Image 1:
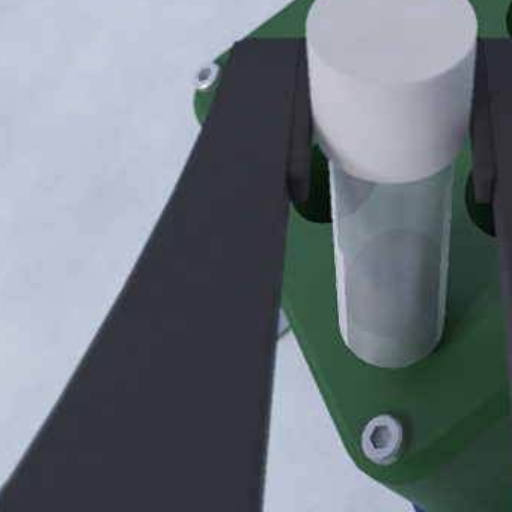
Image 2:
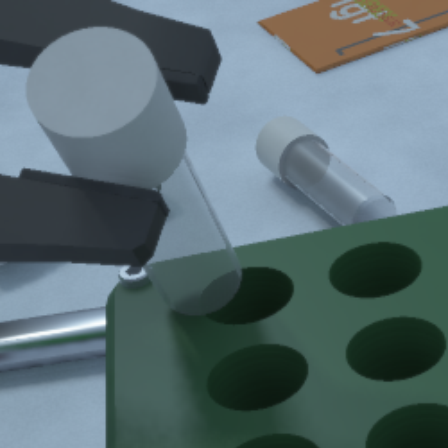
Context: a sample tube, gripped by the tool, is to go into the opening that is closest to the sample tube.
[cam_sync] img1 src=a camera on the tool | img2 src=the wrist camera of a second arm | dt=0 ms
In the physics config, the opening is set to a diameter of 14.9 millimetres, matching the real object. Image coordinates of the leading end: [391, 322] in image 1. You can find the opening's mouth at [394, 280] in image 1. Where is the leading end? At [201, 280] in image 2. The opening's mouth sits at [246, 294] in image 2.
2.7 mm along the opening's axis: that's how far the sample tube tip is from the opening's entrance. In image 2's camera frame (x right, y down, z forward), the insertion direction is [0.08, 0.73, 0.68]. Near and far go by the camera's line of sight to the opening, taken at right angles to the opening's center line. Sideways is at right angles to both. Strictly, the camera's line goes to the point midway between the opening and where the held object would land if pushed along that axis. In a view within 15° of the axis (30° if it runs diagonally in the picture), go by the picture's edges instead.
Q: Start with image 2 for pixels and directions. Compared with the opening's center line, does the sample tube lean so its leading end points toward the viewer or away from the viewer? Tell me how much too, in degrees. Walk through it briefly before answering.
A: If it were straight, the sample tube would be seen about 56° from end-on
It's seen about 31° from end-on
Its back end leans 56 - 31 = 25° toward the viewer, so its leading end points away from the viewer
Answer: Away, 25 degrees

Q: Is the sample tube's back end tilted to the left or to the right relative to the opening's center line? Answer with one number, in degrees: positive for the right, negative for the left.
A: -6

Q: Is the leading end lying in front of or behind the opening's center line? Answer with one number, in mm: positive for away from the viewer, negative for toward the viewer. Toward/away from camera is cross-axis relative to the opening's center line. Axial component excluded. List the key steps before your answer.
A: Image 2: leading end at [201, 280], opening at [246, 294]
Image 1: leading end at [391, 322], opening at [394, 280]
Let g be the gap along the axis, d the offset away from image 2's camera, and s the offset to the right in image 2
s ≈ -6.2 mm
In image 2 it looks 3.9 mm out along the axis: 0.82 g + 0.58 d + 0.01 s = 3.9
In image 1 it looks 3.9 mm across the axis (down is positive): 0.99 d - 0.15 s = 3.9
Solving: g = 2.7 mm, d = 3.0 mm
Answer: 3.0

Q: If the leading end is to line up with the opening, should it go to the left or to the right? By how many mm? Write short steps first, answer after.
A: Leading end at [201, 280], opening at [246, 294]
Gap along the axis ≈ 2.7 mm
Pushed straight in, it lands at [205, 293]
Its miss has a component of 39.9 px to the left
Scale that way ≈ 6.48 px/mm
Offset = 39.9 / 6.48 = 6.2 mm
Answer: Right, 6.2 mm

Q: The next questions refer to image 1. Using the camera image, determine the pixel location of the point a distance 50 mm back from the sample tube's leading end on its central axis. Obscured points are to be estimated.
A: [391, 31]

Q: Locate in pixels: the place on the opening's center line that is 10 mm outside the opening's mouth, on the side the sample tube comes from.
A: [361, 249]

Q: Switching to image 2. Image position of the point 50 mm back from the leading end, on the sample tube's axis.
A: [94, 87]

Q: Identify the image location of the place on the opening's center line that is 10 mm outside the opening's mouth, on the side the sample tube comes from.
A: [232, 242]

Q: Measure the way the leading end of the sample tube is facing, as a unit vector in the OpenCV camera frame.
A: [0.04, 0.36, 0.93]

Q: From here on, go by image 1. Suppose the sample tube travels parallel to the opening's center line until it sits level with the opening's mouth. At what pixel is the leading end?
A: [400, 330]
